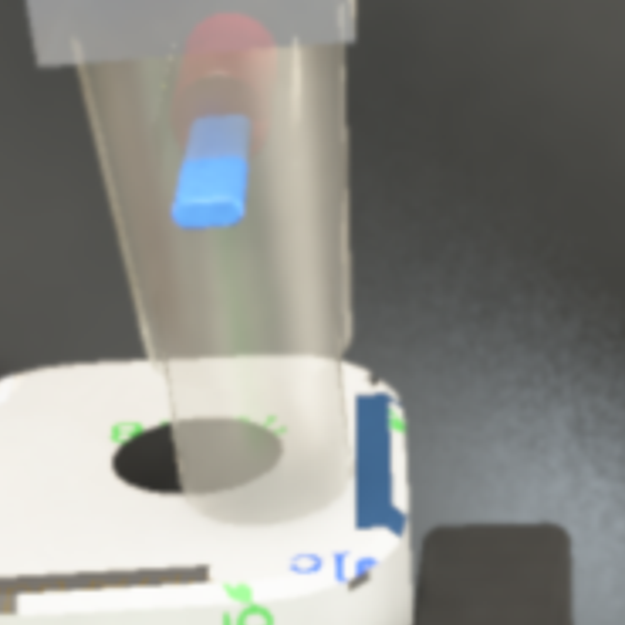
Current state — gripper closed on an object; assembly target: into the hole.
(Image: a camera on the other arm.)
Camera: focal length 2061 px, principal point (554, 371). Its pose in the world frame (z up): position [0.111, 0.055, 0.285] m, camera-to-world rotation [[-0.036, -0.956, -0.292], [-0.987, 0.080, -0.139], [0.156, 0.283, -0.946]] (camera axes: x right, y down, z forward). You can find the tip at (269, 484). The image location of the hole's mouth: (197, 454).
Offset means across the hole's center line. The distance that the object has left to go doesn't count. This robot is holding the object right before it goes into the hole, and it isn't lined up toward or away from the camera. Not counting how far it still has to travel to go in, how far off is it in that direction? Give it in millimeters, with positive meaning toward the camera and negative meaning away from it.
+5 mm
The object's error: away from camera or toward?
Toward the camera.
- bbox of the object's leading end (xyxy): [188, 445, 349, 525]
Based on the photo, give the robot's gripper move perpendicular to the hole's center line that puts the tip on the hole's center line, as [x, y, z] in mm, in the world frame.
[0.7, 3.5, -4.5]
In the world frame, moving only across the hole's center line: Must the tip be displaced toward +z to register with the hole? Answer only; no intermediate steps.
no
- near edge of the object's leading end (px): (274, 524)
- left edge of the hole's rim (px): (110, 462)
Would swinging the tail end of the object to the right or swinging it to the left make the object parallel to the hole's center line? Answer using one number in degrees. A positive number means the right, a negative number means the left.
3
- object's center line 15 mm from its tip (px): (231, 203)
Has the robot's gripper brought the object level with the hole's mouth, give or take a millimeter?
yes
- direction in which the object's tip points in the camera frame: [0.05, 0.89, 0.44]
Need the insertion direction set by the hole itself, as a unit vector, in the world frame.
[-0.99, 0.00, -0.15]
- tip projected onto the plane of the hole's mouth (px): (269, 490)
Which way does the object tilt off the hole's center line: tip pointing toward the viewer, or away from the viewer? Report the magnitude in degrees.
1 deg away
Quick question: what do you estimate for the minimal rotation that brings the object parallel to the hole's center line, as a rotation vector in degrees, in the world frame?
[0, 1, -3]
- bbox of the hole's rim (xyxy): [110, 416, 282, 495]
